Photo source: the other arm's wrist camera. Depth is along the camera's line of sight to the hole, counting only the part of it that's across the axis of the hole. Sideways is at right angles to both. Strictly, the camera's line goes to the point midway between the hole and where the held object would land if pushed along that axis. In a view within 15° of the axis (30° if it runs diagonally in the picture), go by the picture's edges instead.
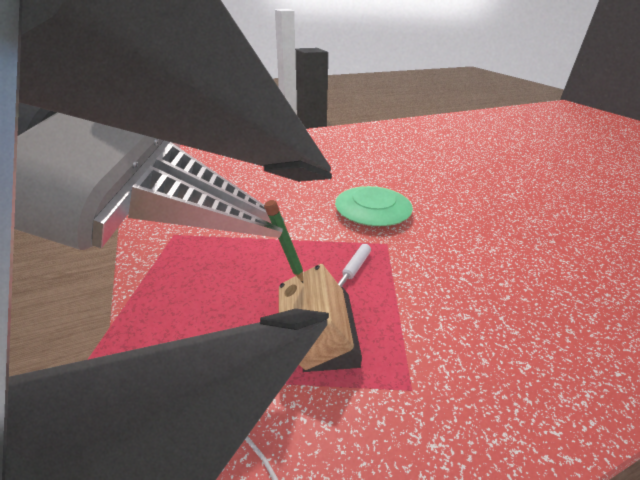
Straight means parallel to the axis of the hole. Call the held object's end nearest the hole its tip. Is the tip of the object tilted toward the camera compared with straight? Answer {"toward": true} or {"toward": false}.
{"toward": false}
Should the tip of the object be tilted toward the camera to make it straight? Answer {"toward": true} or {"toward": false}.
{"toward": true}
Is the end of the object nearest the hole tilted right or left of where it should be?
left
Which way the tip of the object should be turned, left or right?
It should be turned to the right.
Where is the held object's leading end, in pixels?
(303, 283)
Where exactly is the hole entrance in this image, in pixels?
(290, 290)
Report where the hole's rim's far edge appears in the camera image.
(287, 287)
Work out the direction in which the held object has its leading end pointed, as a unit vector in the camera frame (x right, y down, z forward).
[0.24, 0.75, 0.62]
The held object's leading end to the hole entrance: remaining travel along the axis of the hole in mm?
2.2 mm
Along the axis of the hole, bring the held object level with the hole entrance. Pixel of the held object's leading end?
(304, 284)
